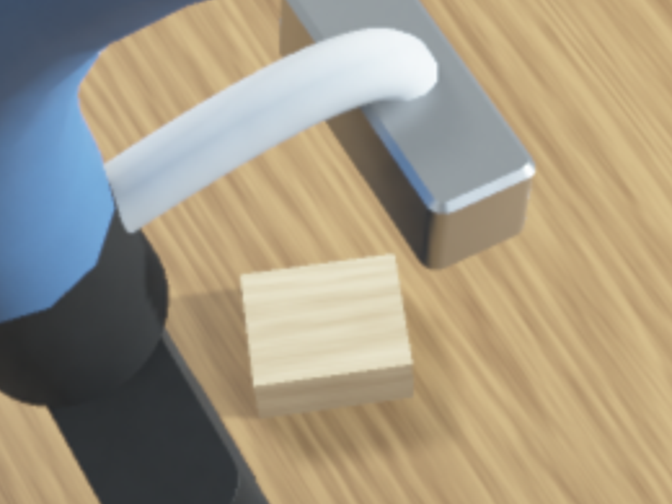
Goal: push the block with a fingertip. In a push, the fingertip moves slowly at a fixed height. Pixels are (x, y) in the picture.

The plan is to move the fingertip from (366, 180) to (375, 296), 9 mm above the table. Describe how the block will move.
It slides, and turns clockwise by about 10° (seen from above).
